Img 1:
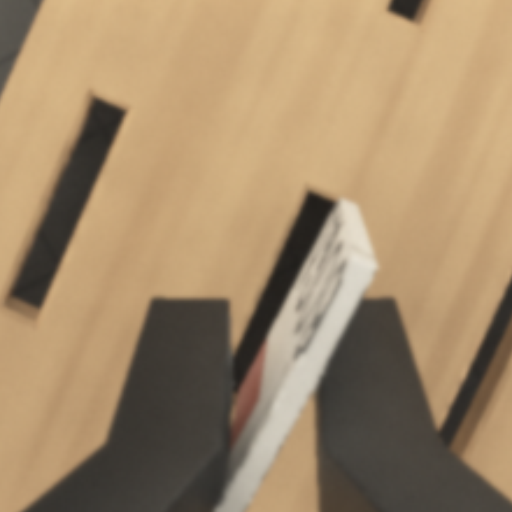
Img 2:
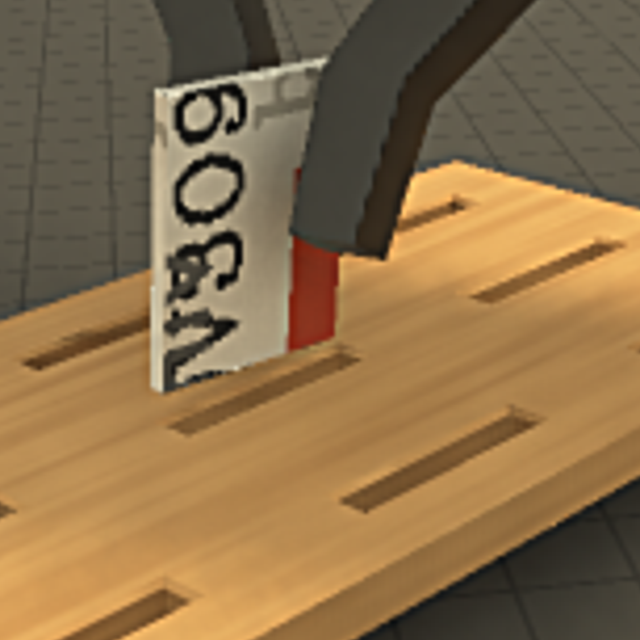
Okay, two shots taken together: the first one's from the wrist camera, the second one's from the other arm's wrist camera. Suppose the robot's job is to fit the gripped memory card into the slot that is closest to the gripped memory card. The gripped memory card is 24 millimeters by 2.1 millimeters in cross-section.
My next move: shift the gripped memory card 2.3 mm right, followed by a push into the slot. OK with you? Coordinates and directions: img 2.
Not yet. Tilt the gripped memory card's tail end 5 degrees left and 2 degrees to the far side, pivoting on its leading end. Twist it 2 degrees counterclockwise, as seen from its tail end. Then make that move, and guide it straight in.
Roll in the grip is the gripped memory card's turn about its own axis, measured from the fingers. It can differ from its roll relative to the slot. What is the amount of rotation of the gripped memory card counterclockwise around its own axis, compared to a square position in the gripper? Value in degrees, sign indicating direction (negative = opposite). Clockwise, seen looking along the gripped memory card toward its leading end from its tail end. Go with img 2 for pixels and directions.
-26
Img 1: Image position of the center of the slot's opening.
(278,304)
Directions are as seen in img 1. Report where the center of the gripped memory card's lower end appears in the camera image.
(297,299)
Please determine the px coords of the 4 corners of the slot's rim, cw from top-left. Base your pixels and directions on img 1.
(308,190), (343,204), (247,413), (213,399)
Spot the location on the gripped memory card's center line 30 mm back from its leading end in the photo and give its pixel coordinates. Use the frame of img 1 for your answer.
(294,390)
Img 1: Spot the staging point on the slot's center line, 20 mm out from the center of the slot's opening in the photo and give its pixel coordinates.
(292,356)
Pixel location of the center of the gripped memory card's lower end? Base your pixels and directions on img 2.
(245,362)
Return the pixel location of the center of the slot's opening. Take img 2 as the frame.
(268,387)
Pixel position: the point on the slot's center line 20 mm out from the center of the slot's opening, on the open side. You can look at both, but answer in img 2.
(258,211)
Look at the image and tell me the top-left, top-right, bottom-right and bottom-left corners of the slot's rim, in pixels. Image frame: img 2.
(163,421), (339,346), (365,355), (189,432)
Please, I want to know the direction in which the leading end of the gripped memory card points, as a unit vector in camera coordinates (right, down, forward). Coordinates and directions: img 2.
[-0.08, 0.90, 0.42]
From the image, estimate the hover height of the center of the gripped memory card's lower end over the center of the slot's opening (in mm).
3.2 mm
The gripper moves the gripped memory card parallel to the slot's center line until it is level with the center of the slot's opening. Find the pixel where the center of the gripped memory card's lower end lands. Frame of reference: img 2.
(247,389)
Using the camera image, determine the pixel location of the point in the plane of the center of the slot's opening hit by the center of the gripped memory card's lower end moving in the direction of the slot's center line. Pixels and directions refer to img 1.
(295,293)
